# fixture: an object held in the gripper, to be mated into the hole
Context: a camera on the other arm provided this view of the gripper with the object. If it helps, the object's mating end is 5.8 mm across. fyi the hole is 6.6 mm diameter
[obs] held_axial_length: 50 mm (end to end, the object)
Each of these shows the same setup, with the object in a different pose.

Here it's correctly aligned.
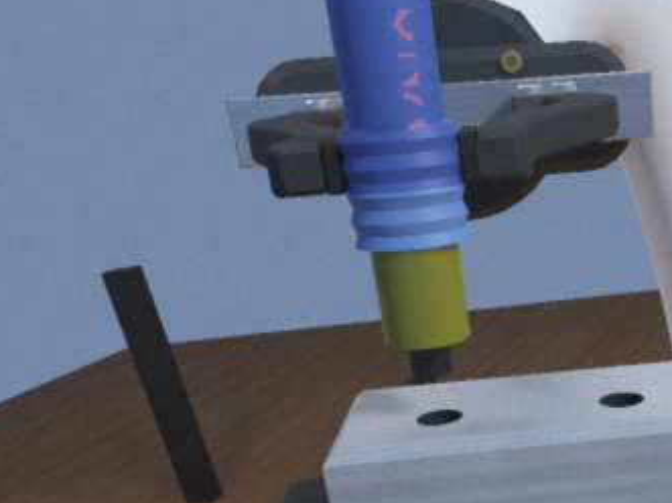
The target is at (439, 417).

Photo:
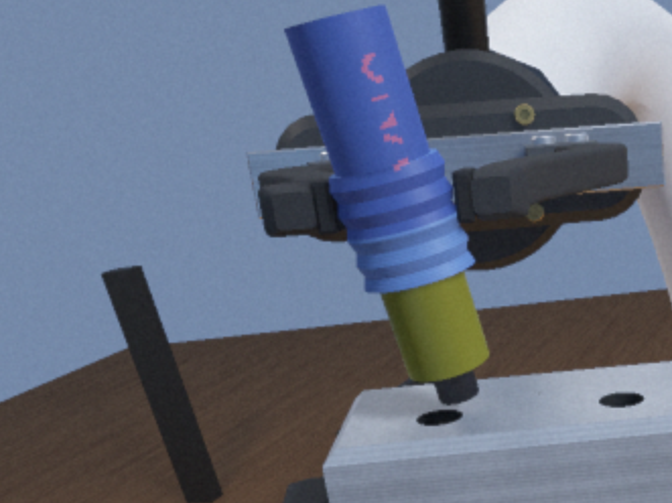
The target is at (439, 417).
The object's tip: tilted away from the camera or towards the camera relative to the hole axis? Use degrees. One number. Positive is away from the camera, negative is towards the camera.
+2
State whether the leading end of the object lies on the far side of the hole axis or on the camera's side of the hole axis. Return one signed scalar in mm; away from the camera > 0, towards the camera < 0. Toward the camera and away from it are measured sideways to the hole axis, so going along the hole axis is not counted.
+0.3

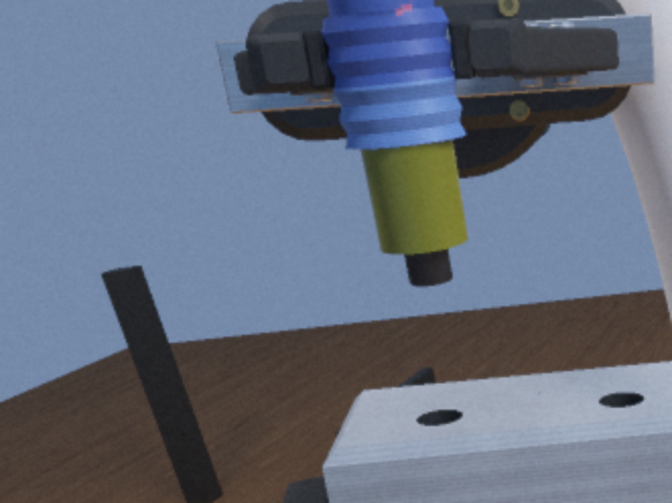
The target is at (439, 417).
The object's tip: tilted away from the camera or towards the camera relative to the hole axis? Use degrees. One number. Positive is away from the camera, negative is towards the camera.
+2
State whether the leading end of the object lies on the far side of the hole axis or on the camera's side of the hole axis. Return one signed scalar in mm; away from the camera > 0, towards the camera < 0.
-0.4

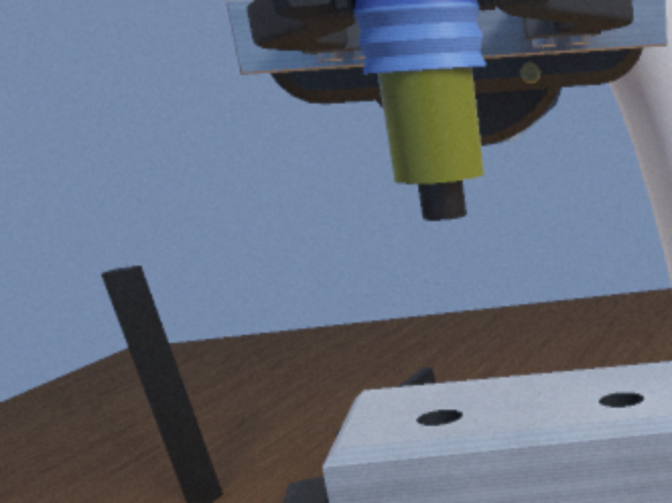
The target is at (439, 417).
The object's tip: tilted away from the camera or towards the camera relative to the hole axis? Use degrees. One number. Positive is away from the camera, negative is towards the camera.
0

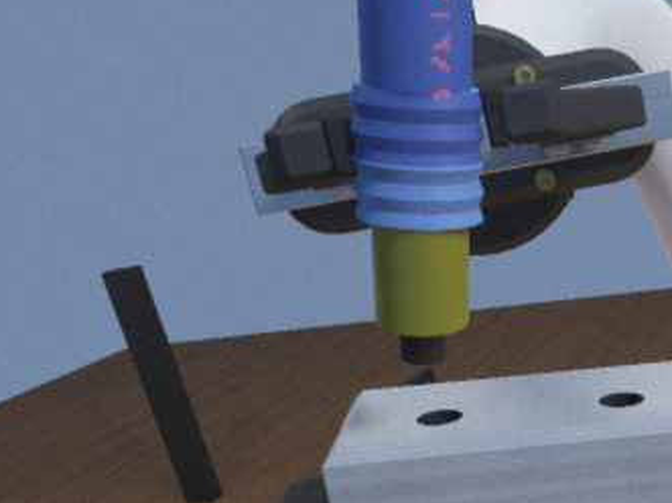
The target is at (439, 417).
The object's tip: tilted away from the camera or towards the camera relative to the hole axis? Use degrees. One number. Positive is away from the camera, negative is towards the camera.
+6
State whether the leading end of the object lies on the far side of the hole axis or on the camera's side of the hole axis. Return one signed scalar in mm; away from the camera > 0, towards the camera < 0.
-8.8

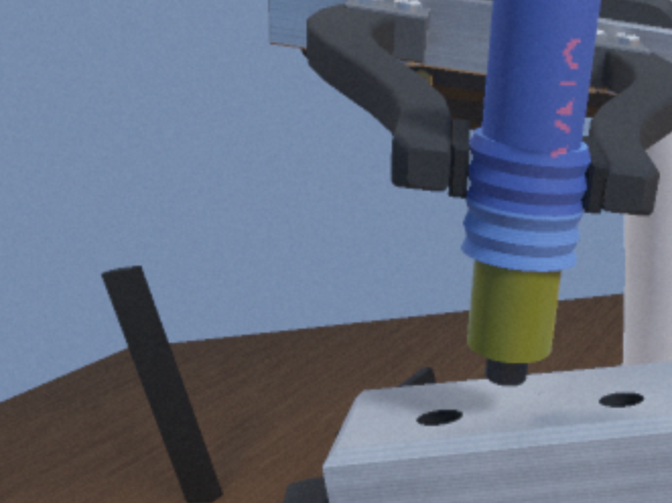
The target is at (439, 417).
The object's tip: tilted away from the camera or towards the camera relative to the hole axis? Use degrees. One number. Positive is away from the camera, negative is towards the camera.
+10

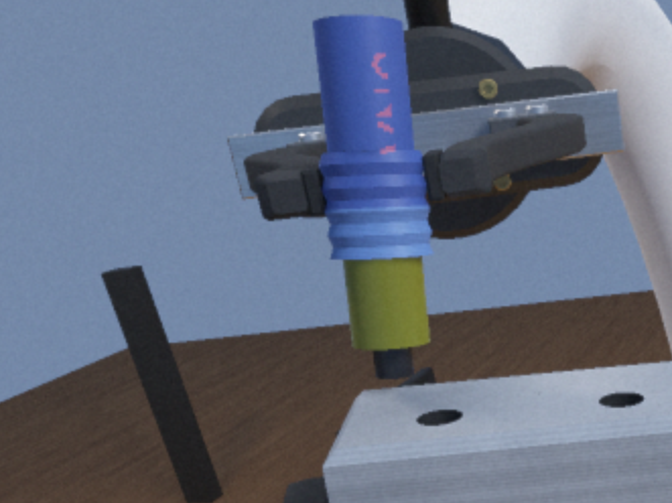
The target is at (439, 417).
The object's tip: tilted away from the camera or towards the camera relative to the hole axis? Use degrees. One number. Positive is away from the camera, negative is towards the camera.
-7
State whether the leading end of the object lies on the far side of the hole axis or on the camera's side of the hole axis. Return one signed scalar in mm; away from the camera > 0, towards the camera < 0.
+14.7

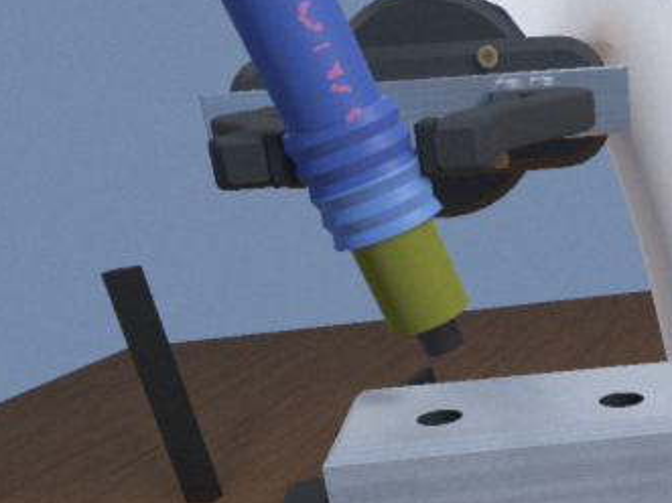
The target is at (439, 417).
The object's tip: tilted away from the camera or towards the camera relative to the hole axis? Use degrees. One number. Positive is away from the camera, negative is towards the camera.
+5
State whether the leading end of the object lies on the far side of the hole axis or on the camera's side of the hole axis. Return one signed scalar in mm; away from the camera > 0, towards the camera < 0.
+1.9
